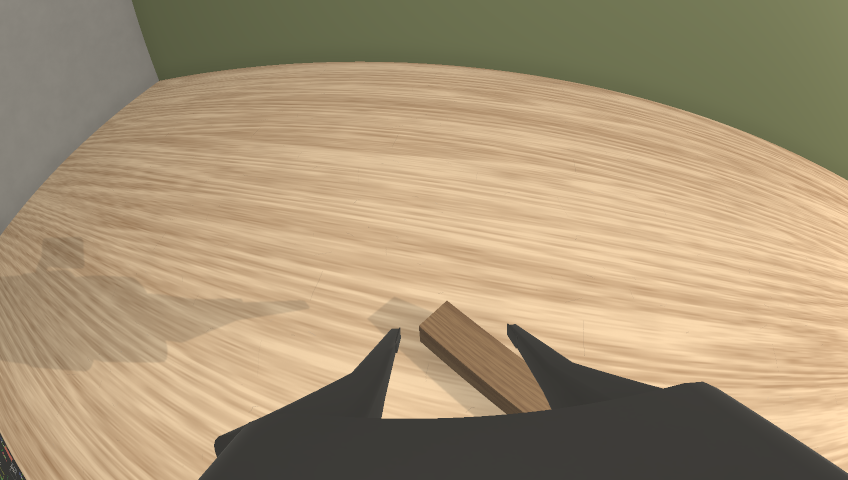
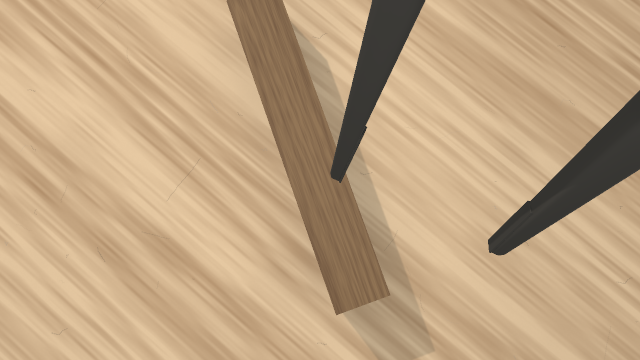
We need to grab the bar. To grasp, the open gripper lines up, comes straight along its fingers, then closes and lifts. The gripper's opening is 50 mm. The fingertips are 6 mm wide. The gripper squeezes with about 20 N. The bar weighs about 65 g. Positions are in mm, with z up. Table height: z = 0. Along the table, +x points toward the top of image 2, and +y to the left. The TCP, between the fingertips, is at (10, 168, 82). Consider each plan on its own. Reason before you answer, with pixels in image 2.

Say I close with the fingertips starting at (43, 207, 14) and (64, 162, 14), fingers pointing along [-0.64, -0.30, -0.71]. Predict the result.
Open fingertips: (301, 148) and (389, 109)
Their height above the table: 14 mm
Way in: a finger hits the bar at (289, 120).
Answer: A finger hits the bar on the way in.

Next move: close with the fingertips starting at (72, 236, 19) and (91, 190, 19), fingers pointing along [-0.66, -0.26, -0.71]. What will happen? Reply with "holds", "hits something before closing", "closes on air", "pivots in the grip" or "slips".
Open fingertips: (244, 90) and (335, 55)
Their height above the table: 19 mm
Way in: clear.
The fingers overlap it by 11 mm from their tips.
Width at the pads: 27 mm
Once gripped, the pads press on it about 5° from head-on.
Weight: about 65 g
Center of mass: (305, 146)
The pads can hold that.
Answer: holds

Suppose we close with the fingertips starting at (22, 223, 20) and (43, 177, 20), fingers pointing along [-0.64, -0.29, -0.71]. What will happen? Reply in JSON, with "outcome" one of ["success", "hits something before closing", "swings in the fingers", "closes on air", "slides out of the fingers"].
Open fingertips: (269, 187) and (361, 146)
Their height above the table: 20 mm
Way in: clear.
The fingers overlap it by 10 mm from their tips.
Width at the pads: 27 mm
Once gripped, the pads press on it about 5° from head-on.
Weight: about 65 g
Center of mass: (305, 146)
The pads can hold that.
Answer: {"outcome": "success"}

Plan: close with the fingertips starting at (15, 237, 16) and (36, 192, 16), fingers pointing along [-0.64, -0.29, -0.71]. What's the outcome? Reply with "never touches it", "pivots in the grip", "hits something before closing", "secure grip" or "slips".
Open fingertips: (241, 202) and (331, 161)
Their height above the table: 16 mm
Way in: a finger hits the bar at (322, 135).
Answer: hits something before closing

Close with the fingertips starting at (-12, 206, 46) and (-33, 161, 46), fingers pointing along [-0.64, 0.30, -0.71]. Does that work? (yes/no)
Open fingertips: (300, 266) and (411, 319)
Their height above the table: 46 mm
Way in: clear.
Between the pads: nothing. They close 27 mm to the side of it.
Answer: no

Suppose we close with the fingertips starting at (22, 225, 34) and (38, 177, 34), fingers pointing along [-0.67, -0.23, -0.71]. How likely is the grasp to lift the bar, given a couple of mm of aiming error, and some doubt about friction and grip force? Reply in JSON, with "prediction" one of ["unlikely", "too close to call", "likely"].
Open fingertips: (260, 186) and (364, 150)
Their height above the table: 34 mm
Way in: clear.
Between the pads: nothing. They close 10 mm short of it.
Answer: {"prediction": "unlikely"}

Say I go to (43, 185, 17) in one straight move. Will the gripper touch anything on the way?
Path of the gripper's tip: (414, 211) to (344, 148)
Height above the table: 82 mm to 17 mm
After 65 mm, a finger hits the bar at (305, 129).
Answer: Yes

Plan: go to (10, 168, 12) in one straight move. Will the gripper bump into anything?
Path of the gripper's tip: (414, 211) to (378, 213)
Height above the table: 82 mm to 12 mm
After 56 mm, a finger hits the bar at (336, 187).
Answer: Yes.
